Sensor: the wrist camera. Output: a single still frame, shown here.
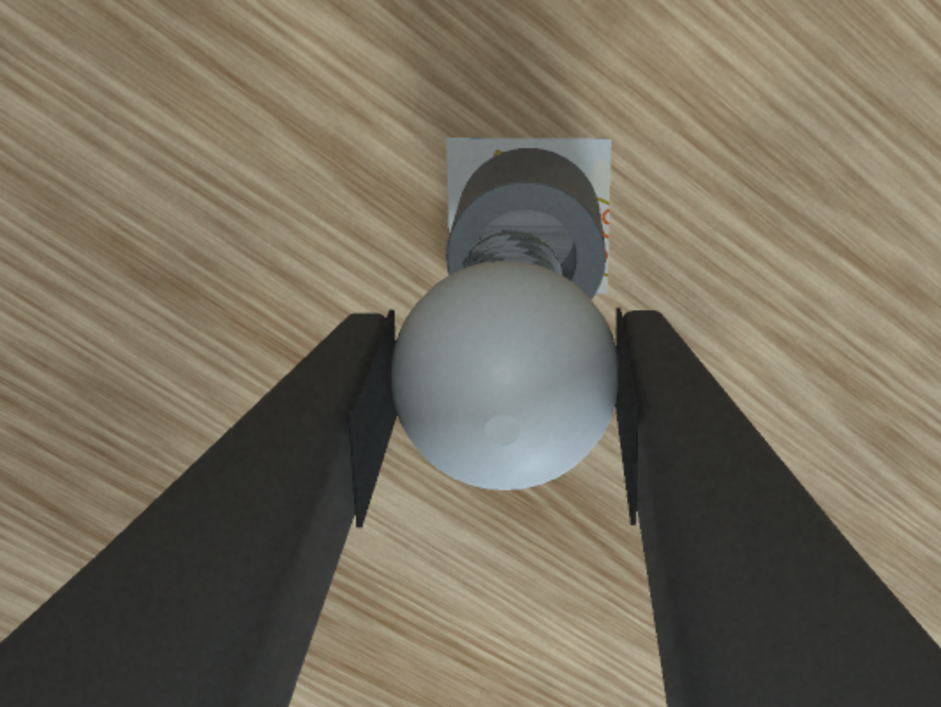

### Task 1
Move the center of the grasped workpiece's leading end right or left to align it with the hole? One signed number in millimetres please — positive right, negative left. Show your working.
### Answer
Leading end at x=511, y=276, hole at x=526, y=258
Gap along the axis ≈ 18.1 mm
Pushed straight in, it lands at x=515, y=242
Its miss has a component of 12.5 px left
Scale that way ≈ 5.58 px/mm
Offset = 12.5 / 5.58 = 2.2 mm
So: +2.2

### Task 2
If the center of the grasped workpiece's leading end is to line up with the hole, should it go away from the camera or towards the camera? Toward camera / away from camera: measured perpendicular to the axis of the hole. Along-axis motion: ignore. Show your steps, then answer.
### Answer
Leading end at x=511, y=276, hole at x=526, y=258
Gap along the axis ≈ 18.1 mm
Pushed straight in, it lands at x=515, y=242
Its miss has a component of 14.9 px towards the camera
Scale that way ≈ 5.3 px/mm
Offset = 14.9 / 5.3 = 2.8 mm
So: Away

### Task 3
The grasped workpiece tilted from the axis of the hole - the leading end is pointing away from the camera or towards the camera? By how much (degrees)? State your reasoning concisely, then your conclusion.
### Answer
Leading end at x=511, y=276
50 mm back along its center line: x=502, y=426
If it were straight, that would be at x=496, y=414
The difference has a component of 12.0 px away from the camera
At about 7.48 px/mm, that's 12.0 / 7.48 = 1.6 mm
Its tail end leans asin(1.6 / 50) = 2° that way, so its leading end points towards the camera
So: Towards, 2°

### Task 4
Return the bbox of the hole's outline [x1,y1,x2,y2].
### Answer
[475, 210, 576, 306]

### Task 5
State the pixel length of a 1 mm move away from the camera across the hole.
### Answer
5.3

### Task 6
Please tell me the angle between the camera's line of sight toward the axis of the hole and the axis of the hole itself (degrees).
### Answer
18°

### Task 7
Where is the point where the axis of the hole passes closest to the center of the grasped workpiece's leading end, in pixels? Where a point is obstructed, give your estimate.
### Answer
x=523, y=293
